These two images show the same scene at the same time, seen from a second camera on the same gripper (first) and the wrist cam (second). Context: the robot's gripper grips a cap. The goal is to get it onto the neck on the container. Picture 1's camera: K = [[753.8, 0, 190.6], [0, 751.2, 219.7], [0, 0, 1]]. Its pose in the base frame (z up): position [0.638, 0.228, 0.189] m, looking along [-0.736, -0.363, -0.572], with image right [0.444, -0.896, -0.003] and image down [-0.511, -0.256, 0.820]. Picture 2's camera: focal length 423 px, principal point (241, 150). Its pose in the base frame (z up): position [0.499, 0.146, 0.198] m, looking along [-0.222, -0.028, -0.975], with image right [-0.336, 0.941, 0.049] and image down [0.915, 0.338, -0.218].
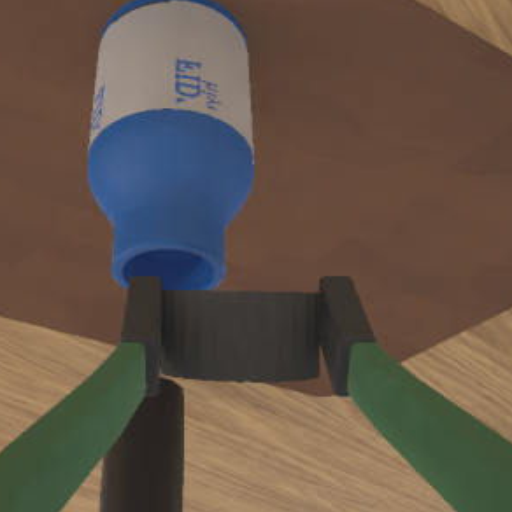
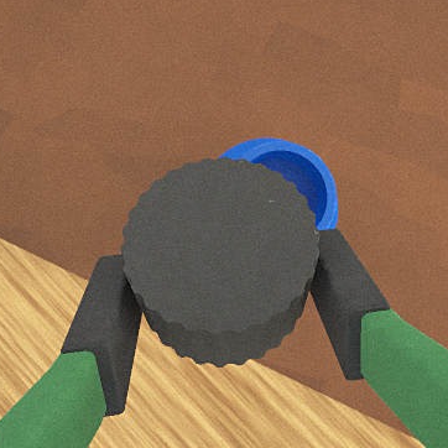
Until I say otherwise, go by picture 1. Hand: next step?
Swing the cap's rear end 29 degrees nearer to the camera, pivoting on its leading end. Move the cap 17.9 mm to the left and 17.6 mm further from the camera. Then guide it straight on.
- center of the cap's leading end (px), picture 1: (240, 291)
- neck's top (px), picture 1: (168, 274)
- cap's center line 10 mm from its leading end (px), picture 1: (239, 334)
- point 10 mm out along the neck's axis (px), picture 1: (167, 307)
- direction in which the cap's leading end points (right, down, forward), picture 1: [0.02, -0.99, 0.10]
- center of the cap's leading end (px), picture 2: (223, 276)
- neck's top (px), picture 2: (281, 195)
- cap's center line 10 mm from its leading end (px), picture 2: (222, 254)
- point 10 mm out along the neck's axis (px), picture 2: (287, 190)
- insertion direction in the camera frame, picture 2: [-0.05, 0.22, 0.97]
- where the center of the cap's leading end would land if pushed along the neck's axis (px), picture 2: (223, 272)
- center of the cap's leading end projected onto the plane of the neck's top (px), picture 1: (238, 237)
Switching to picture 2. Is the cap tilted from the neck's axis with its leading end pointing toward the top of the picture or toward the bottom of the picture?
down
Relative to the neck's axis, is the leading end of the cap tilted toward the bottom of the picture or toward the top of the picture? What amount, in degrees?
29 degrees down
